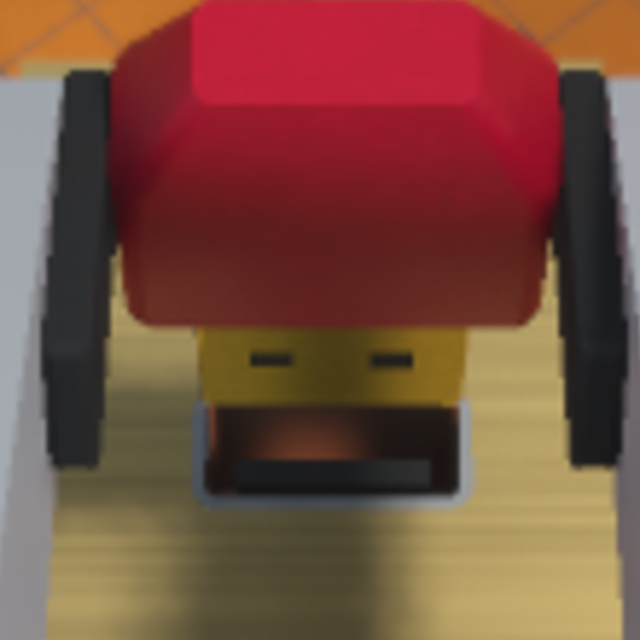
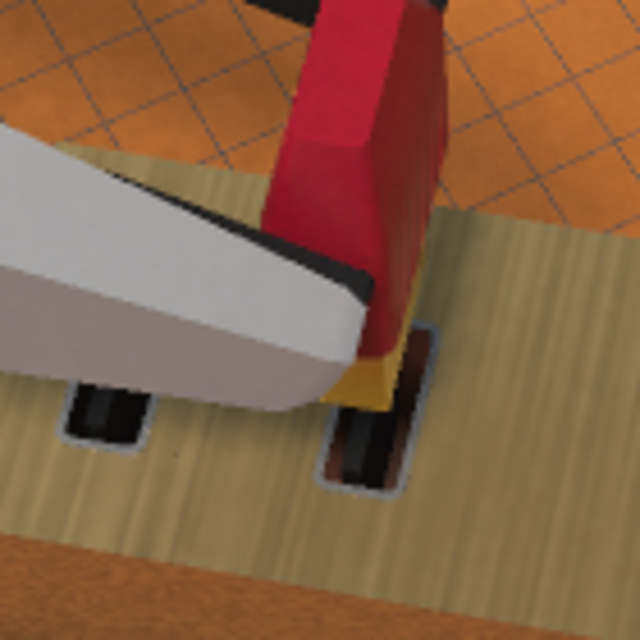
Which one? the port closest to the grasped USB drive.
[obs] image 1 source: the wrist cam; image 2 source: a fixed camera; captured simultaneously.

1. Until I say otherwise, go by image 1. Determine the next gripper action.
It's lined up and straight, so push it straight in.
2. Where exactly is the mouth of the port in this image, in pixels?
[332, 449]
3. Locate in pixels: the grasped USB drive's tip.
[331, 362]
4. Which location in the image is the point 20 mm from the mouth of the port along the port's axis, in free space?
[332, 283]
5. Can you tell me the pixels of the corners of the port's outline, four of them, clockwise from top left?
[206, 402], [459, 402], [460, 497], [204, 497]
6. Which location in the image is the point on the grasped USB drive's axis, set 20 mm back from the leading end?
[334, 174]
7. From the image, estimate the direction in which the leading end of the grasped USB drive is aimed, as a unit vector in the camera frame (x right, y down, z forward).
[-0.01, 0.41, 0.91]
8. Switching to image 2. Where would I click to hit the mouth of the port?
[378, 405]
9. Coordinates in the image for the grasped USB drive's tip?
[374, 327]
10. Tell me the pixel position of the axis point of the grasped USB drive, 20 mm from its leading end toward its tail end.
[357, 162]
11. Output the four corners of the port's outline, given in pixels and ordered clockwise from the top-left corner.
[362, 319], [434, 331], [395, 493], [320, 480]
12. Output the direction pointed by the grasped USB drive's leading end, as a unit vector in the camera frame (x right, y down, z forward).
[-0.02, 0.49, 0.87]
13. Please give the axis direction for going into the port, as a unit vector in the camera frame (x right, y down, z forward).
[-0.02, 0.49, 0.87]
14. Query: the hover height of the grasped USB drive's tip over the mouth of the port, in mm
11 mm
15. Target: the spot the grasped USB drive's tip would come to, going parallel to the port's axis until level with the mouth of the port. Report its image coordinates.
[382, 405]
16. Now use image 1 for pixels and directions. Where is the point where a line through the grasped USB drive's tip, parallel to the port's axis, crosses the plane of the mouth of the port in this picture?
[331, 444]
